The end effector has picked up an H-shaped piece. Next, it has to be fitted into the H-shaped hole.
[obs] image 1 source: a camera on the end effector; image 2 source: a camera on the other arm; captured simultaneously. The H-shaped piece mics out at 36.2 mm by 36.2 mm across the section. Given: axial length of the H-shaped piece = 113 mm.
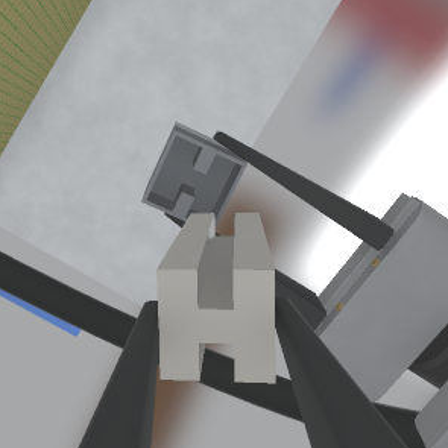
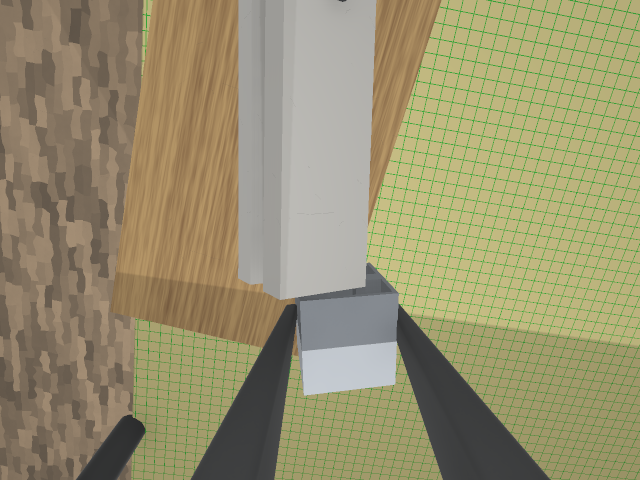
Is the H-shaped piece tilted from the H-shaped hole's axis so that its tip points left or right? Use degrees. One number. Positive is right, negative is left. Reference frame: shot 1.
5

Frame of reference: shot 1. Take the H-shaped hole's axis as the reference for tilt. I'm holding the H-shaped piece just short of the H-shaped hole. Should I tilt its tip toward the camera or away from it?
Toward the camera.

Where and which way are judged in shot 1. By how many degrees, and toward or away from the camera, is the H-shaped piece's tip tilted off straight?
8 degrees, away from the camera.

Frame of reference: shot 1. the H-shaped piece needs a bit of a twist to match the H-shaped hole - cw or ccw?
cw

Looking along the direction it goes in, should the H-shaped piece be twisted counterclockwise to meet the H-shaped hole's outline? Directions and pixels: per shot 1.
No.

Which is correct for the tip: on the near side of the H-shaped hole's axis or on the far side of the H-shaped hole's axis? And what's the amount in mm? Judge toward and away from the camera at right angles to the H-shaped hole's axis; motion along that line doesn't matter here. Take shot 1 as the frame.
far side, 35 mm

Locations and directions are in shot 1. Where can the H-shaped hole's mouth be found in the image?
[193, 183]

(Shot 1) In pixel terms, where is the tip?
[225, 246]

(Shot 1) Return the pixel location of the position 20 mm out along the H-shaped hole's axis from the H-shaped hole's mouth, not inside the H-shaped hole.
[194, 191]

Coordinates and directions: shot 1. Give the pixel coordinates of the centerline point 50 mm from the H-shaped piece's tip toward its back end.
[222, 271]

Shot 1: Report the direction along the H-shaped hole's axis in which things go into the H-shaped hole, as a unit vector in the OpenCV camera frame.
[0.01, -0.26, 0.97]

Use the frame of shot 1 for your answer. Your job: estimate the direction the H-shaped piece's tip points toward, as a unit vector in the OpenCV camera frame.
[0.12, -0.13, 0.98]

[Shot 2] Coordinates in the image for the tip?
[299, 282]

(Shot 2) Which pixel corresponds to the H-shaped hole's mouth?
[340, 279]

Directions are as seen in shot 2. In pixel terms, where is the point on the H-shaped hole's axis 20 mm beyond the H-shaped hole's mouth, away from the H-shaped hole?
[339, 240]

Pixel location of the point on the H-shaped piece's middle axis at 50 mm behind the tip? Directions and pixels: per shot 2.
[302, 152]

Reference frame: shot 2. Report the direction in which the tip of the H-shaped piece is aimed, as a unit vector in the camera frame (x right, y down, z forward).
[-0.02, 1.00, 0.09]

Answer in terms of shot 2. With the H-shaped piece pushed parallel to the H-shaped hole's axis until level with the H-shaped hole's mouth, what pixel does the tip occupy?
[300, 308]

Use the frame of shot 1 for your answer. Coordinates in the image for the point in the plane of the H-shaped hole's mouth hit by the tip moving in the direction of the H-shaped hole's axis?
[223, 239]

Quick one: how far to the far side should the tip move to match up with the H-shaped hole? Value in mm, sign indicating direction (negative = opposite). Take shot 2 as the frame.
32

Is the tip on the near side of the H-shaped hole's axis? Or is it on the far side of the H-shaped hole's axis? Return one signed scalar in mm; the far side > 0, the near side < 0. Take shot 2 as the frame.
-32
